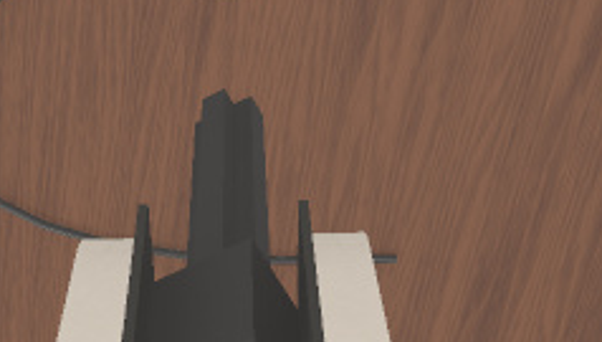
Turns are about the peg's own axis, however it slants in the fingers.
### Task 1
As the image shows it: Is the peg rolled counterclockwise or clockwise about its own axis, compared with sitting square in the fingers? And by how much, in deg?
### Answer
27° counterclockwise
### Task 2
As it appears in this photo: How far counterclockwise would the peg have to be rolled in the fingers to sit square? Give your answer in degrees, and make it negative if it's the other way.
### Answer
-27
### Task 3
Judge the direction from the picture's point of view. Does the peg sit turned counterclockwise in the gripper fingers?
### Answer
Yes
